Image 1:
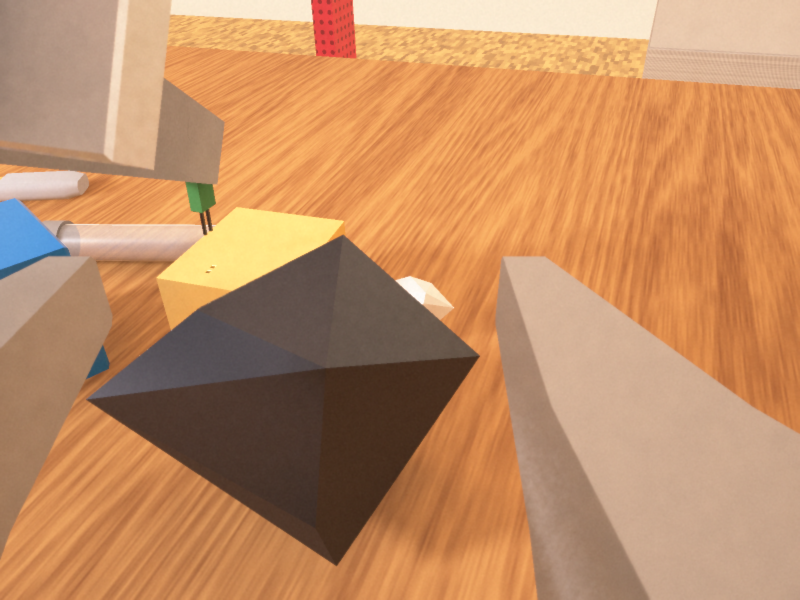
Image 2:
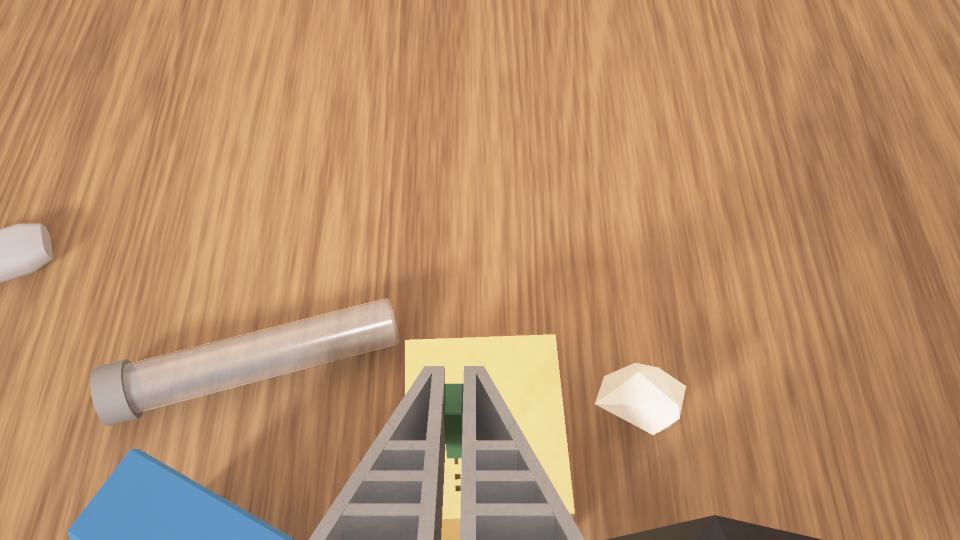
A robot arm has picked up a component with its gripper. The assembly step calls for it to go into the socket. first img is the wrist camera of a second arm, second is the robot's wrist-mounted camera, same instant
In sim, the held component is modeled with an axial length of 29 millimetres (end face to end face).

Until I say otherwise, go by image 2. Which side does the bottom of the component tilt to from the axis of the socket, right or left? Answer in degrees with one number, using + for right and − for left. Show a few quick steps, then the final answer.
Bottom at [456, 456]
20 mm back along its center line: [454, 419]
If it were straight, that would be at [454, 424]
The difference has a component of 0.3 px right
At about 5.29 px/mm, that's 0.3 / 5.29 = 0.1 mm
Its rear end leans asin(0.1 / 20) = 0° that way
So: 0

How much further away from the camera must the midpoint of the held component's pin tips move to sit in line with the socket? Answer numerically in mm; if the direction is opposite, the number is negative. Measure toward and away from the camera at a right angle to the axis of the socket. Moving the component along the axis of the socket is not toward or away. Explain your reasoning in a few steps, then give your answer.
Image 2: bottom at [456, 456], socket at [457, 482]
Image 1: bottom at [208, 232], socket at [210, 269]
Let g be the gap along the axis, d the offset away from image 2's camera, and s the offset to the right in image 2
s ≈ 0.0 mm
In image 2 it looks 5.1 mm out along the axis: 0.27 g + 0.96 d = 5.1
In image 1 it looks 9.5 mm out along the axis: 0.87 g + 0.41 d - 0.29 s = 9.5
Solving: g = 9.7 mm, d = 2.6 mm
So: -2.6

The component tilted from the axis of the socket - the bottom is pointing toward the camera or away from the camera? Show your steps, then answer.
If it were straight, the component would be seen about 18° from end-on
It's seen about 20° from end-on
Its rear end leans 20 - 18 = 2° away from the camera, so its bottom points toward the camera
So: Toward
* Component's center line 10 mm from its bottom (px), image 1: [201, 197]
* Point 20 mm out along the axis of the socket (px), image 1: [195, 202]
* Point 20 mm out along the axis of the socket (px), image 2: [456, 453]
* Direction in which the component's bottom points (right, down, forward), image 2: [0.00, 0.56, 0.83]
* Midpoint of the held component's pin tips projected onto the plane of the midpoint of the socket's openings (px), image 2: [457, 470]
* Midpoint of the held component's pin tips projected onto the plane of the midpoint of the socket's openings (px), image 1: [215, 264]

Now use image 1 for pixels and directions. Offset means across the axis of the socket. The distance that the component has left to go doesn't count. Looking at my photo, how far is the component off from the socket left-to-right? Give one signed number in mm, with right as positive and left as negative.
+1.5 mm

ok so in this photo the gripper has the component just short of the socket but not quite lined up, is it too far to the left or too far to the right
too far to the right

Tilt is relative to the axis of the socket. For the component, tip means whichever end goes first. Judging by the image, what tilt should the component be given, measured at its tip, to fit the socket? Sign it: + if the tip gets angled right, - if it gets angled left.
2°

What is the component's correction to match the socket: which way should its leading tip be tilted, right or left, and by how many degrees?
Right, 2 degrees
